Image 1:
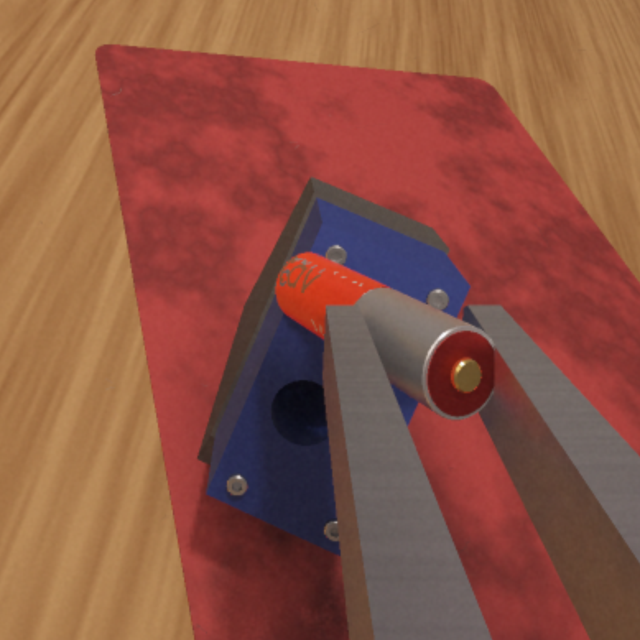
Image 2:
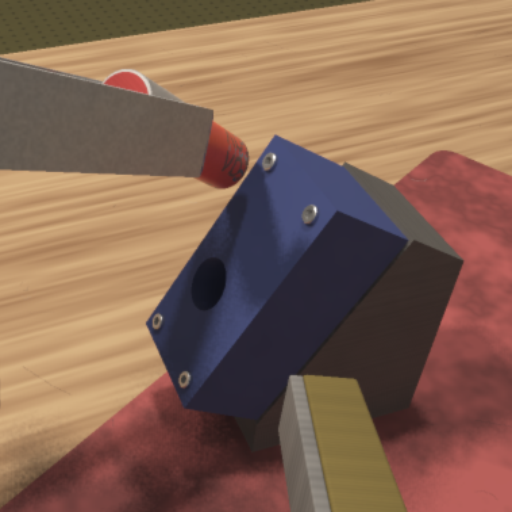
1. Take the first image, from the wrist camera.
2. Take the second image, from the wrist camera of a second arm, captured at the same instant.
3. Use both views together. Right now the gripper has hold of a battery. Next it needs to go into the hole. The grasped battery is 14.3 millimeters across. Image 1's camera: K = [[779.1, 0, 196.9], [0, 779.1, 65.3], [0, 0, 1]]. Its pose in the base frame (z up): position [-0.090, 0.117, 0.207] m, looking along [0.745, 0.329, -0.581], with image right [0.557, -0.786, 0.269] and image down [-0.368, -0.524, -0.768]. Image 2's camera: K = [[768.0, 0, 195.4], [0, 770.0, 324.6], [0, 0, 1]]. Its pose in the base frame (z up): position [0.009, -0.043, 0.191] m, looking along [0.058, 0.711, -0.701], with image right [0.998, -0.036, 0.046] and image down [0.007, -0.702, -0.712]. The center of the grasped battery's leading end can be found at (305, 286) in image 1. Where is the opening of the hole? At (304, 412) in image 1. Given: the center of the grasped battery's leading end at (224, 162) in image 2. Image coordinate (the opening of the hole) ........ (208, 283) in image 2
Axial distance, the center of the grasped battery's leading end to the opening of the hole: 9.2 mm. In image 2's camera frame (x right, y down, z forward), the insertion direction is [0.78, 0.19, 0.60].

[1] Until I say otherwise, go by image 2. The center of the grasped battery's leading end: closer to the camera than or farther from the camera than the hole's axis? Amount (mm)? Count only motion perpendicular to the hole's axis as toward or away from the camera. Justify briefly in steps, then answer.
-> Image 2: tip at (224, 162), hole at (208, 283)
Image 1: tip at (305, 286), hole at (304, 412)
Let g be the gap along the axis, d the offset away from image 2's camera, and s the offset downward in image 2
s ≈ -31.8 mm
In image 2 it looks 4.7 mm out along the axis: 0.8 g + 0.6 d + 0.06 s = 4.7
In image 1 it looks 2.0 mm across the axis (right is positive): -1.0 d - 0.02 s = 2.0
Solving: g = 9.3 mm, d = -1.4 mm
Answer: closer, 1.4 mm

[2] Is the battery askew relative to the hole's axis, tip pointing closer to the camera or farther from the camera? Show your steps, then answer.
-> If it were straight, the battery would be seen about 55° from end-on
It's seen about 29° from end-on
Its rear end leans 55 - 29 = 26° closer to the camera, so its tip points farther from the camera
Answer: farther
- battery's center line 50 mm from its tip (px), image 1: (463, 373)
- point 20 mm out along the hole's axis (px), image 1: (307, 461)
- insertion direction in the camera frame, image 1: [0.10, -0.04, 0.99]
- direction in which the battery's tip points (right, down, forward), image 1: [-0.35, 0.00, 0.94]
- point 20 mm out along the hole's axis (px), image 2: (149, 266)
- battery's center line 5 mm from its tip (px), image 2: (216, 157)
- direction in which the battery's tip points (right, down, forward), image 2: [0.45, 0.05, 0.89]
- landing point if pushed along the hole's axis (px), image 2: (250, 172)
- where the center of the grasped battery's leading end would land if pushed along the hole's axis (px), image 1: (303, 272)
